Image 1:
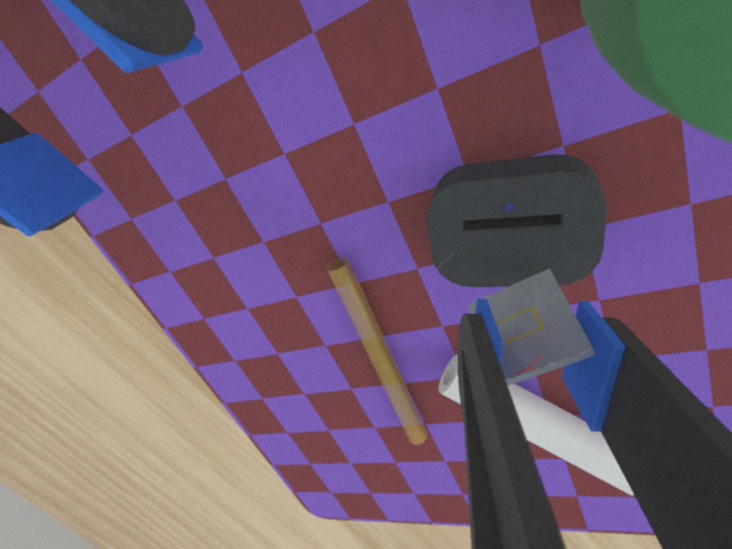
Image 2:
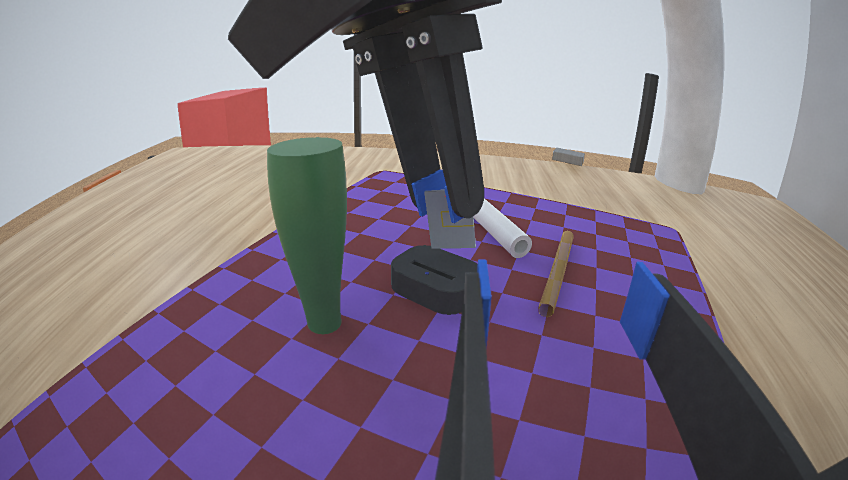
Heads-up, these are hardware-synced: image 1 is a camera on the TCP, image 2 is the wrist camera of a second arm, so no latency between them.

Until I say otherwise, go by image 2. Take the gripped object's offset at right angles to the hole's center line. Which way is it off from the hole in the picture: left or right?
Right
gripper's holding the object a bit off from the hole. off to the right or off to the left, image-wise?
to the right
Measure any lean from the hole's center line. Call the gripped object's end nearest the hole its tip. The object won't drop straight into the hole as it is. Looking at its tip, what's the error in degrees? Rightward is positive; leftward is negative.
+10°
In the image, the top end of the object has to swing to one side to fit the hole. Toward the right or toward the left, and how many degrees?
Toward the right, 10°
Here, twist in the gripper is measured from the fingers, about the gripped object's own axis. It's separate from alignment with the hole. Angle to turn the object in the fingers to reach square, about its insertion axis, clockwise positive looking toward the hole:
+32°
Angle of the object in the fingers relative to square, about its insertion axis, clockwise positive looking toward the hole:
-32°
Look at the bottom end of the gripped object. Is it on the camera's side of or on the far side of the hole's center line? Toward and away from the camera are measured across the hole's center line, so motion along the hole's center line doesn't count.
far side
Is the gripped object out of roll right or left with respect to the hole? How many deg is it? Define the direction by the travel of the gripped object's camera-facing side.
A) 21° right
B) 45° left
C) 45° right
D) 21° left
A
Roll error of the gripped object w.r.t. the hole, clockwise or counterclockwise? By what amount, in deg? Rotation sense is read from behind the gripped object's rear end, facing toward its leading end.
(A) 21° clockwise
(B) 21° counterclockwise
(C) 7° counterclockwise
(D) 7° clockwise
B
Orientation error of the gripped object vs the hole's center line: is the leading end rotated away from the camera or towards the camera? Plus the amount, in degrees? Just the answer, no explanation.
towards, 6°
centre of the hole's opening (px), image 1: (510, 223)
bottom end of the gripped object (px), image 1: (508, 289)
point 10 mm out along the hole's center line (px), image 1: (509, 241)
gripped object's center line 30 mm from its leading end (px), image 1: (536, 365)
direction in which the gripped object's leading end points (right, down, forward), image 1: [0.08, -0.53, 0.84]
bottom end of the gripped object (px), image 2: (453, 247)
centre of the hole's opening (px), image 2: (432, 269)
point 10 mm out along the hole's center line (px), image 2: (433, 252)
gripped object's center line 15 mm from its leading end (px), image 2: (450, 221)
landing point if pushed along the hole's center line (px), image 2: (452, 256)
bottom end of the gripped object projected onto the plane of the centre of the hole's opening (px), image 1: (508, 279)
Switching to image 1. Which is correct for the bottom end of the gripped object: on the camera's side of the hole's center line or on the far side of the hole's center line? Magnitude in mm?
far side, 18 mm
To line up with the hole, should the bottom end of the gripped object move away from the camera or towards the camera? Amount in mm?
towards, 18 mm
